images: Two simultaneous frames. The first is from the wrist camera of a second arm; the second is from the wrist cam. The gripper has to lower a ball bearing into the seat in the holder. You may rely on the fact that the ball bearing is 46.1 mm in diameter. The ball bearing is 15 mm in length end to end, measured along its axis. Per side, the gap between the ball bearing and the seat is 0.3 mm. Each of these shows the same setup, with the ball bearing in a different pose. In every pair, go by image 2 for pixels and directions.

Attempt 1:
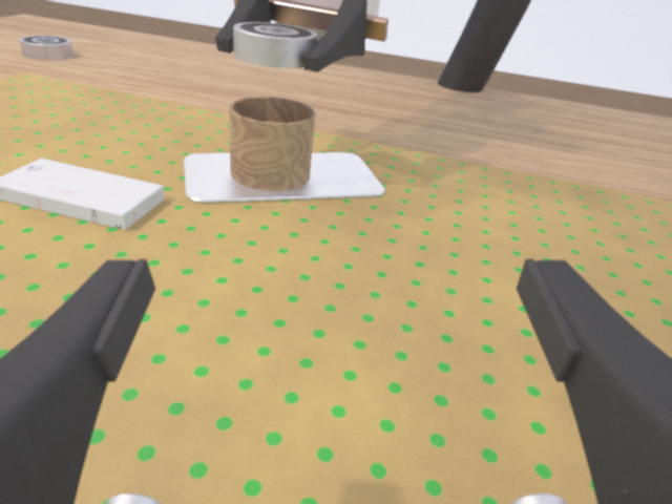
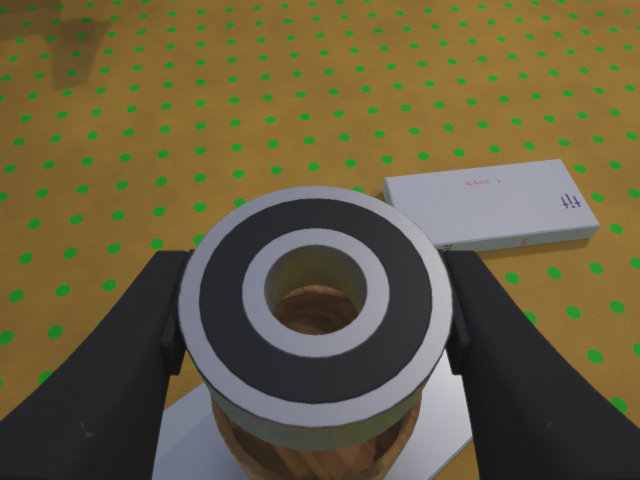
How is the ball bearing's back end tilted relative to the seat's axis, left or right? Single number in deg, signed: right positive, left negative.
0
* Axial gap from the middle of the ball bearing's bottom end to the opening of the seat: 29 mm

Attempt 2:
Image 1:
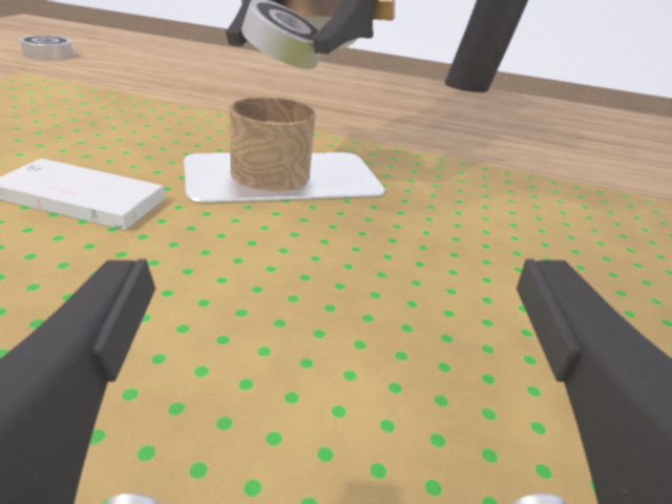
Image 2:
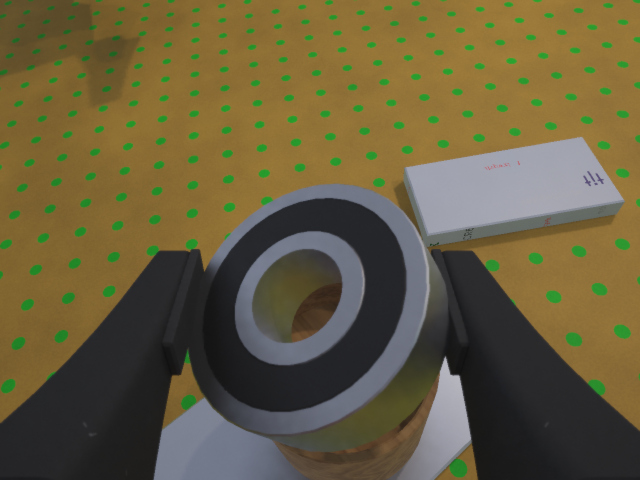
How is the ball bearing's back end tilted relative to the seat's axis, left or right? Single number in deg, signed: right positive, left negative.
-21
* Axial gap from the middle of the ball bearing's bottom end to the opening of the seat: 34 mm
